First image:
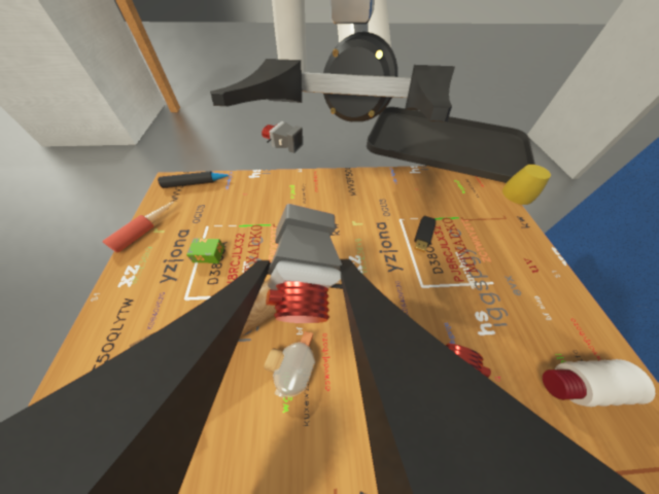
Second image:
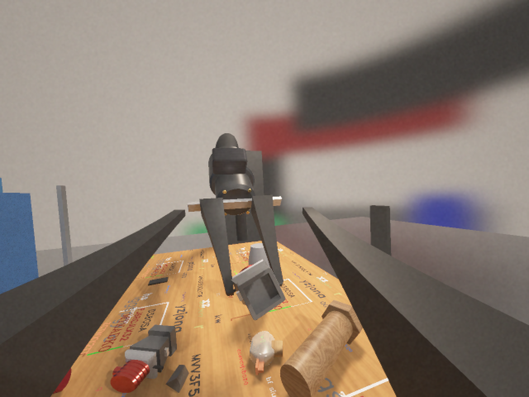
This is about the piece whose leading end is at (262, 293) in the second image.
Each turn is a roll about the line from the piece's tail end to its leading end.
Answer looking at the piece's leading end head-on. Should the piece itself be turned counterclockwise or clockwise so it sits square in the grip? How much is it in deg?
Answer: 22° clockwise
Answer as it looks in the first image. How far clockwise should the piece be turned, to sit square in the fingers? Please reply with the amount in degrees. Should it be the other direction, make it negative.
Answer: -22
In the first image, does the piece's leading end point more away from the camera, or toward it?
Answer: Away
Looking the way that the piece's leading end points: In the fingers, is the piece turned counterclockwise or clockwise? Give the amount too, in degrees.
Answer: 22° clockwise
